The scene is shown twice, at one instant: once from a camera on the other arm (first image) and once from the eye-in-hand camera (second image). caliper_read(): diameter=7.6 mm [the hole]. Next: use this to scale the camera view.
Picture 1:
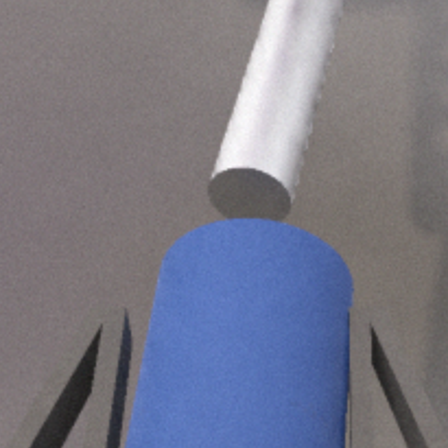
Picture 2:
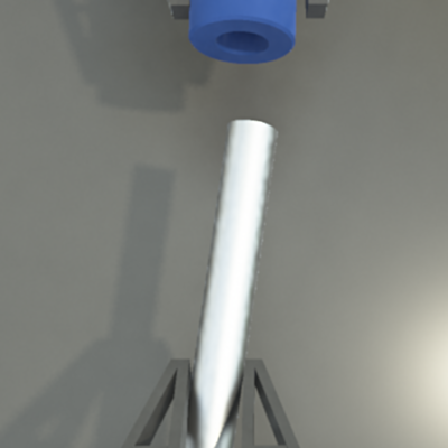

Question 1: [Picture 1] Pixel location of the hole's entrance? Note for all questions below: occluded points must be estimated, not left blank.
[256, 281]
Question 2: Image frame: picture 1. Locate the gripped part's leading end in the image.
[249, 197]
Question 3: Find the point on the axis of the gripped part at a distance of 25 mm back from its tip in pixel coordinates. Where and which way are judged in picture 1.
[302, 17]
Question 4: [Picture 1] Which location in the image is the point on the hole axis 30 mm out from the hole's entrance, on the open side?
[287, 39]
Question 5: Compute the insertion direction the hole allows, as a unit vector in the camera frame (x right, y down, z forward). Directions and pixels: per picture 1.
[-0.06, 0.72, -0.69]
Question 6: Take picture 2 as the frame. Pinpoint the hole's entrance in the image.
[242, 43]
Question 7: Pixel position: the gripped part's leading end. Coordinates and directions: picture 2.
[252, 129]
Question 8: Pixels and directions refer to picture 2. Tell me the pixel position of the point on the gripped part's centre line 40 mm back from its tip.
[213, 405]
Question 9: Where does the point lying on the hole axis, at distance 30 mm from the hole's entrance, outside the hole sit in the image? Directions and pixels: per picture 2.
[236, 255]
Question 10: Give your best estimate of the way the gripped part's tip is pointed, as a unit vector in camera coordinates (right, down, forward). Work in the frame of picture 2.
[0.14, -0.99, 0.05]
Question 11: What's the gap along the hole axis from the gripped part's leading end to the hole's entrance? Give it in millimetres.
11.4 mm
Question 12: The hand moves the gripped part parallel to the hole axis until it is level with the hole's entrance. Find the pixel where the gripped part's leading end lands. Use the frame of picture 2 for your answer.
[254, 51]
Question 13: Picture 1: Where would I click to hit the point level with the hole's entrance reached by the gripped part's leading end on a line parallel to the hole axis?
[235, 300]
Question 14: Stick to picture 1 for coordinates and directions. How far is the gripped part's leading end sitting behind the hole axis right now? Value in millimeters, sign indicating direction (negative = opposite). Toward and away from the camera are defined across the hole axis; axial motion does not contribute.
2.6
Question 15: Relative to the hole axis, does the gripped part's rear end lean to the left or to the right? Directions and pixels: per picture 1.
right
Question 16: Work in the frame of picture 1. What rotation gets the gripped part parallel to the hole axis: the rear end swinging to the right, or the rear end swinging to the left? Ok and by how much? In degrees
left, 6 degrees
